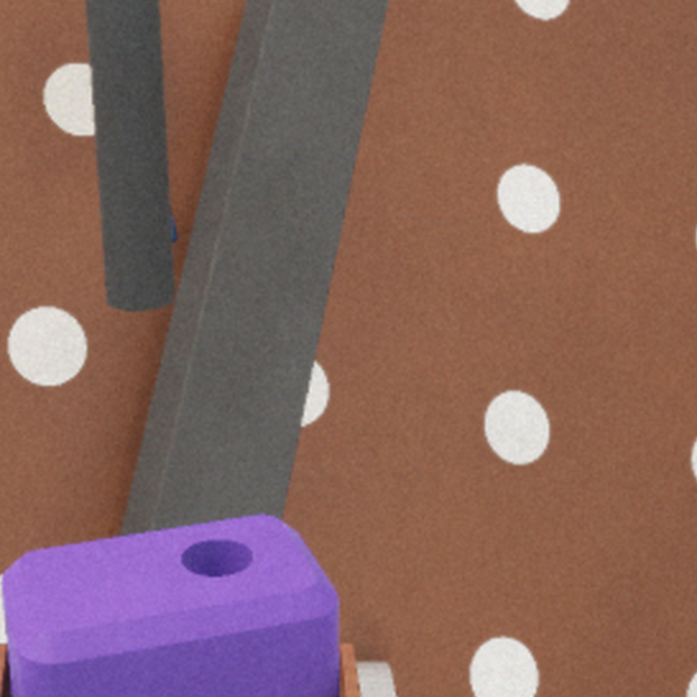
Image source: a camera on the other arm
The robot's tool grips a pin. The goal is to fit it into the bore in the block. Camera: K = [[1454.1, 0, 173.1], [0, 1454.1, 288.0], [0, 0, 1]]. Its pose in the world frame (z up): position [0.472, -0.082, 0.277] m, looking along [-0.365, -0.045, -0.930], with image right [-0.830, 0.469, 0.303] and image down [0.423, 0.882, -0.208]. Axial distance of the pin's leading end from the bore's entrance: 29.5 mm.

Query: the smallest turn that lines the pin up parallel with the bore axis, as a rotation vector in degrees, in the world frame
[0, 0, 0]

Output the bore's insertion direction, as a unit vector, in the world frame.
[0.23, 0.84, -0.49]

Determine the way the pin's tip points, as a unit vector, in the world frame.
[0.23, 0.84, -0.49]

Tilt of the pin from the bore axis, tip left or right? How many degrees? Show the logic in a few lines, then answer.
Tip at [140, 299]
20 mm back along its center line: [126, 70]
If it were straight, that would be at [126, 70]
The difference has a component of 0.0 px right
At about 12.2 px/mm, that's 0.0 / 12.2 = 0.0 mm
Its tail end leans asin(0.0 / 20) = 0° that way
Answer: 0 degrees

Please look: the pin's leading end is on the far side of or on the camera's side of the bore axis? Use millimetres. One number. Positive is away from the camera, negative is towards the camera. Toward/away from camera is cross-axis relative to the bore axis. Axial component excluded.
-6.5

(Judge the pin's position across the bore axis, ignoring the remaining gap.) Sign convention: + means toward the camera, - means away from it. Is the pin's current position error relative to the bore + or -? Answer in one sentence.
The error is +.

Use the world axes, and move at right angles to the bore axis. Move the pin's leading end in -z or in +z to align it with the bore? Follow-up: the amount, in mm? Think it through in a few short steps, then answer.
Move right ≈ 5.7 mm, along [-0.85, 0.42, 0.31]
Move away from the camera ≈ 6.5 mm, along [-0.47, -0.34, -0.81]
z: 5.7 × 0.31 + 6.5 × -0.81 = -3.5 mm
Answer: -z, 3.5 mm

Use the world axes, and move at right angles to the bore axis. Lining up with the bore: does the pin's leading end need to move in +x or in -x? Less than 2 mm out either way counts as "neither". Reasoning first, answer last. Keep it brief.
Move right ≈ 5.7 mm, along [-0.85, 0.42, 0.31]
Move away from the camera ≈ 6.5 mm, along [-0.47, -0.34, -0.81]
x: 5.7 × -0.85 + 6.5 × -0.47 = -7.9 mm
Answer: -x

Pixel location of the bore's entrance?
[217, 557]

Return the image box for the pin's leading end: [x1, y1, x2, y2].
[106, 287, 175, 311]

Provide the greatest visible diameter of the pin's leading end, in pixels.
69 px

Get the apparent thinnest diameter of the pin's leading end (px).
23 px

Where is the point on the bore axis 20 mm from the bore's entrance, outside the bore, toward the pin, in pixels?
[208, 368]

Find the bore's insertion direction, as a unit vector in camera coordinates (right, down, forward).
[0.05, 0.94, 0.33]

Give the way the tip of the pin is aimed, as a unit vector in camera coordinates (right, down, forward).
[0.05, 0.94, 0.33]
